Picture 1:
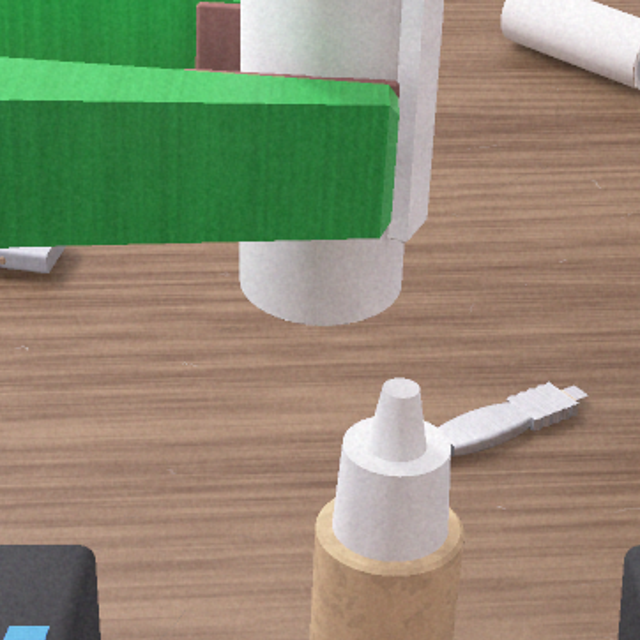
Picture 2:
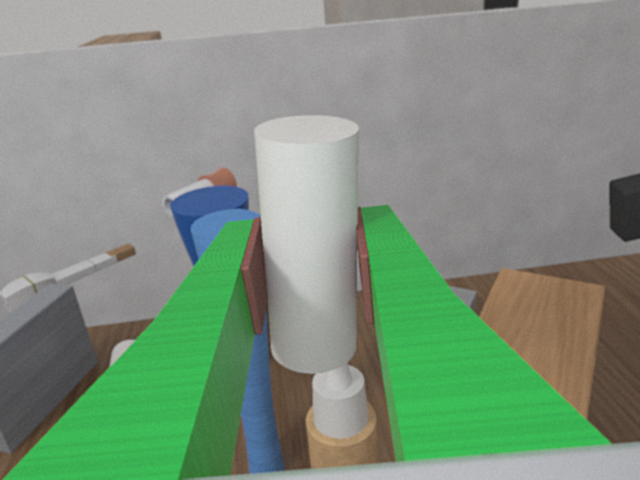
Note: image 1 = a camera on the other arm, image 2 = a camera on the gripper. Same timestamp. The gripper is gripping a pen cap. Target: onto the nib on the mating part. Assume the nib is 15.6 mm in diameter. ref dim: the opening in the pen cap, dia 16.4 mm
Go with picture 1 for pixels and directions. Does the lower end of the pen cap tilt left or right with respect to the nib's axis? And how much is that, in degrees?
0°
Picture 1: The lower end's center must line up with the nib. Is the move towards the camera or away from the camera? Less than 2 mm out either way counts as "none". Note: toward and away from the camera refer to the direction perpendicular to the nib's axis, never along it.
Towards
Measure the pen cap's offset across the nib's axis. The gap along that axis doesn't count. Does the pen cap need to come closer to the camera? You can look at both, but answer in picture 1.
Yes.
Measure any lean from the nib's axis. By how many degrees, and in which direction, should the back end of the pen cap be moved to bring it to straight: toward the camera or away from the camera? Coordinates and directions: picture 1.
3°, away from the camera
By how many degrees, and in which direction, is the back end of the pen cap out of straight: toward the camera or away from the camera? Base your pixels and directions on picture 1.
3°, toward the camera
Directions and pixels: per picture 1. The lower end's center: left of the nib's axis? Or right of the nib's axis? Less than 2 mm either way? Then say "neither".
Left
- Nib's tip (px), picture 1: [401, 388]
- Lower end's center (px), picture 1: [320, 282]
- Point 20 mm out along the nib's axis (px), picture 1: [412, 248]
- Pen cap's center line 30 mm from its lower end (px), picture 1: [328, 60]
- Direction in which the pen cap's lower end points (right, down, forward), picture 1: [-0.03, 0.77, 0.64]
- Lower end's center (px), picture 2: [313, 345]
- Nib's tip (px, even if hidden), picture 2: [336, 355]
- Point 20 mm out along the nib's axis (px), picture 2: [331, 291]
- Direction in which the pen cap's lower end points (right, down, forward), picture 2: [0.02, 0.89, 0.45]
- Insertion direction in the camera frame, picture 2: [0.07, 0.89, 0.45]
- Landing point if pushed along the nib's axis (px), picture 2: [317, 384]
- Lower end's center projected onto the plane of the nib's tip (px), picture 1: [316, 363]
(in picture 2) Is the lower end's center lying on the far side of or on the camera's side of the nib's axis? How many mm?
Camera's side, 10.6 mm
